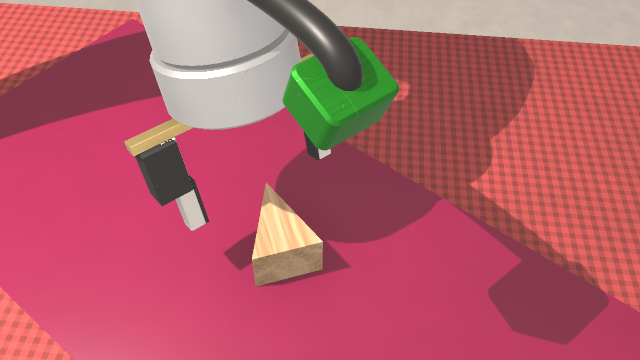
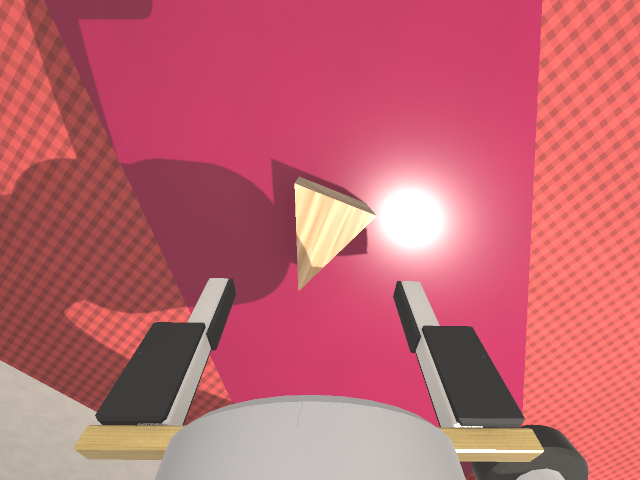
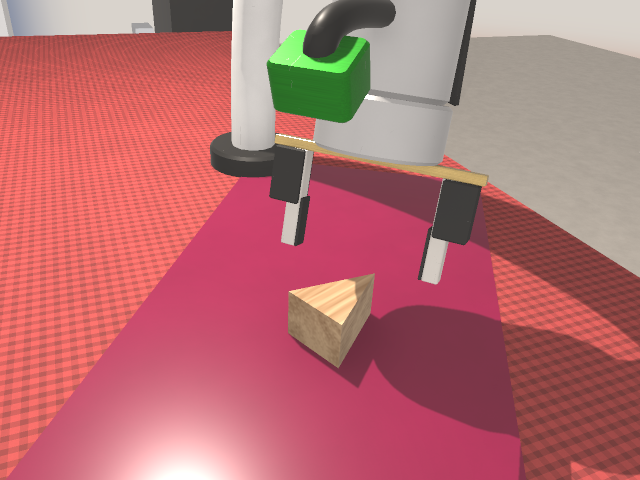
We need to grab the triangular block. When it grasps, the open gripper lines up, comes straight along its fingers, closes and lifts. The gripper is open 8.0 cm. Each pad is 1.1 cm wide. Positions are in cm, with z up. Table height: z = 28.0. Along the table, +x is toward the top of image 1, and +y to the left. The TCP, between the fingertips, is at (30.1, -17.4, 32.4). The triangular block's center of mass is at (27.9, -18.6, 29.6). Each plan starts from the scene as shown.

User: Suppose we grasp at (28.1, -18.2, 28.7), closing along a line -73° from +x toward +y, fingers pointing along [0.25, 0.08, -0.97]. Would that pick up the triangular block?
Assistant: Yes

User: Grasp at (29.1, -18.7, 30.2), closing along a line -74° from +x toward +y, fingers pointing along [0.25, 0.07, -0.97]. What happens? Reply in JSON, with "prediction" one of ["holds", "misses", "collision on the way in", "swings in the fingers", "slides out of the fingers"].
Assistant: {"prediction": "holds"}

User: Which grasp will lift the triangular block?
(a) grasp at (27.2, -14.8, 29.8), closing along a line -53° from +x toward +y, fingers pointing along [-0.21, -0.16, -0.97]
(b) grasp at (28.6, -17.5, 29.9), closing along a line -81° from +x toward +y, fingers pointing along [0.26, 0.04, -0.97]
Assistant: (b)

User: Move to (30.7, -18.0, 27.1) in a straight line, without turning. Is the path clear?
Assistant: No.

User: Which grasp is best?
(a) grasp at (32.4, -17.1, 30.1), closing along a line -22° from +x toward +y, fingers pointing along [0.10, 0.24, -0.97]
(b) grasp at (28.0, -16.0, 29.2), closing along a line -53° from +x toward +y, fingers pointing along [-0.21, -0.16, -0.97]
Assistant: (b)

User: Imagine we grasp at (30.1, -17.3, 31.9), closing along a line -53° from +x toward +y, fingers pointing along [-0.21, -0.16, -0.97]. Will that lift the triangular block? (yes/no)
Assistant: no

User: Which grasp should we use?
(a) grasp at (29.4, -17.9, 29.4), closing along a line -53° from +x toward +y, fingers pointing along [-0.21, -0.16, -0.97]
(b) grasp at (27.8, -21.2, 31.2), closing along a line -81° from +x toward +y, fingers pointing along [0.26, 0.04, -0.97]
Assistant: (a)

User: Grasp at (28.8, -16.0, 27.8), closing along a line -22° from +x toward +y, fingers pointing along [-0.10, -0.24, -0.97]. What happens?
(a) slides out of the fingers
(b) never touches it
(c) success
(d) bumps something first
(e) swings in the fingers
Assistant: d
